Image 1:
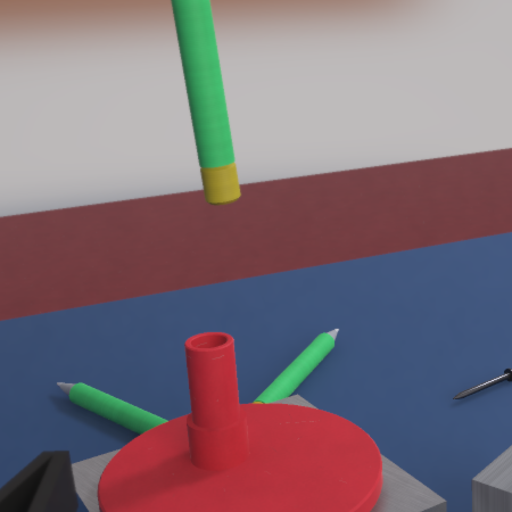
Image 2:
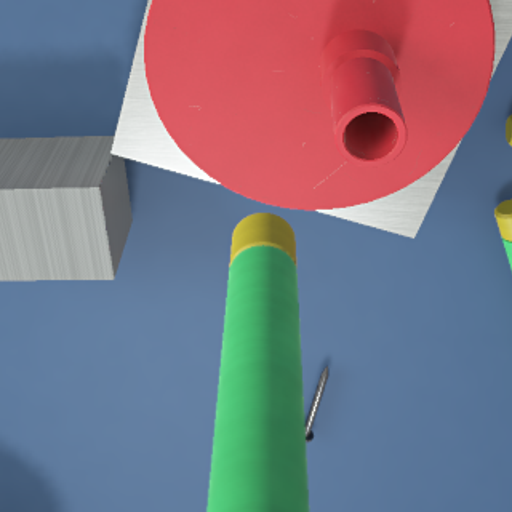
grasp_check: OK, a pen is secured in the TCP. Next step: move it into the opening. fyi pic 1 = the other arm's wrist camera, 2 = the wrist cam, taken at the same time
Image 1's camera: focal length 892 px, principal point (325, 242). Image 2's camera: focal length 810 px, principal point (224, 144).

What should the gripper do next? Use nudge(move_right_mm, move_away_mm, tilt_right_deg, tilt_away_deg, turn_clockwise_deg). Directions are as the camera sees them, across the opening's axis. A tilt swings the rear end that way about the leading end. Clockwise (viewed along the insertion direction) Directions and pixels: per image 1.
nudge(-8.3, 21.8, 4, 2, 0)

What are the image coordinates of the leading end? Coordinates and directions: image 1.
(223, 200)

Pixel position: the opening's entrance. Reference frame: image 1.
(209, 340)

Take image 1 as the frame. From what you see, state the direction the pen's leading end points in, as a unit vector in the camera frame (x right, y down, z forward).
[0.12, 0.94, 0.32]

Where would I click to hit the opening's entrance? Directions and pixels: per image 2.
(371, 136)

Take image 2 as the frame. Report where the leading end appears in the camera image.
(263, 237)

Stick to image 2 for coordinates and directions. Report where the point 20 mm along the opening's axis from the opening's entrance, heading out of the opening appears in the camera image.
(379, 183)

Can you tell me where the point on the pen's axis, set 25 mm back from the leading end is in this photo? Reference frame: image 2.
(261, 330)

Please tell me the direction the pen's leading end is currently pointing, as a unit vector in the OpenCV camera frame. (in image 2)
[0.06, -0.39, 0.92]

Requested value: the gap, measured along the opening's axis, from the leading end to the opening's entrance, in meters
0.051

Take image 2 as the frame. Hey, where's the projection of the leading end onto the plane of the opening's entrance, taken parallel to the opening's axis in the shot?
(270, 104)

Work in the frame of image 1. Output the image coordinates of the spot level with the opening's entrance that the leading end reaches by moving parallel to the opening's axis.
(237, 364)

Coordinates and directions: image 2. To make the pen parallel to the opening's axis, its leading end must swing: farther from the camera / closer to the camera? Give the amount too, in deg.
4 deg closer

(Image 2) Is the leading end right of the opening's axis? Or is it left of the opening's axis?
Left

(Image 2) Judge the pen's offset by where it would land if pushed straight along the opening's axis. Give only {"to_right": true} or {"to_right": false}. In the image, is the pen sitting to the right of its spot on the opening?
{"to_right": false}
